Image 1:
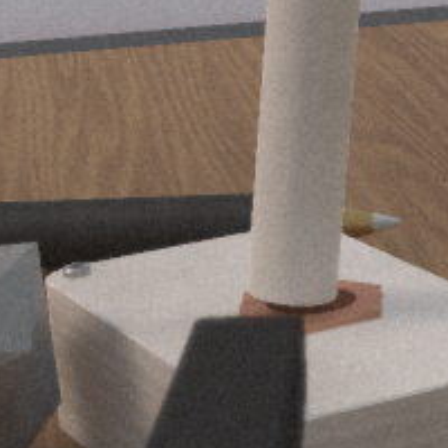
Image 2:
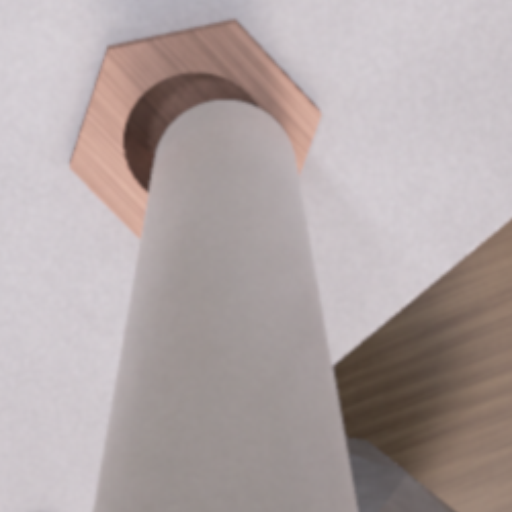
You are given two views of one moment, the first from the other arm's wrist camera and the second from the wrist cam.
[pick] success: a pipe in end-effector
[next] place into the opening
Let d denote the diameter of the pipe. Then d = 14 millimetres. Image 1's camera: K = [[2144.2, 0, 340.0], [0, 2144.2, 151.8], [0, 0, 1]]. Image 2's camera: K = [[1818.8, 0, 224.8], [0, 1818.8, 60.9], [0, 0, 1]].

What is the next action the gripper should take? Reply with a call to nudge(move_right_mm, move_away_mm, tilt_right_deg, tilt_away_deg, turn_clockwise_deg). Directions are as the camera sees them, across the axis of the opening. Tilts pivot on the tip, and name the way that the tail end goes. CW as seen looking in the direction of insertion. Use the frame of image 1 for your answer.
nudge(3.0, 2.1, -8, -1, 0)
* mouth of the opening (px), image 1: [311, 300]
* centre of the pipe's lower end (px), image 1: [291, 292]
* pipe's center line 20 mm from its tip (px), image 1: [301, 168]
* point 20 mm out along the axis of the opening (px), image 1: [303, 177]
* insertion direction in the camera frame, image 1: [0.06, 0.97, 0.23]
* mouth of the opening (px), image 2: [195, 141]
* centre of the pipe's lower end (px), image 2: [225, 170]
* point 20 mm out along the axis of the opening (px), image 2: [203, 216]
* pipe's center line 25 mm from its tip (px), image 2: [225, 236]
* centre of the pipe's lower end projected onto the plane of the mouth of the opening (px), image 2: [224, 162]
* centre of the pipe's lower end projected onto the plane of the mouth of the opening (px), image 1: [292, 305]
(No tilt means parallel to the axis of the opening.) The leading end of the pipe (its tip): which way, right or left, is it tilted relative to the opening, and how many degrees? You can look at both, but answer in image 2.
Right, 2°
